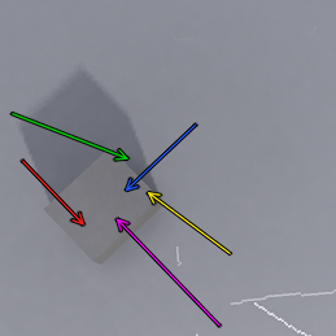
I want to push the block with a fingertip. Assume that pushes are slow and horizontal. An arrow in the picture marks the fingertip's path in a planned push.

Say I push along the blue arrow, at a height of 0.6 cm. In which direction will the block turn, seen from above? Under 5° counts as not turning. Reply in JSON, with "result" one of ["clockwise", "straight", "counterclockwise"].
{"result": "straight"}
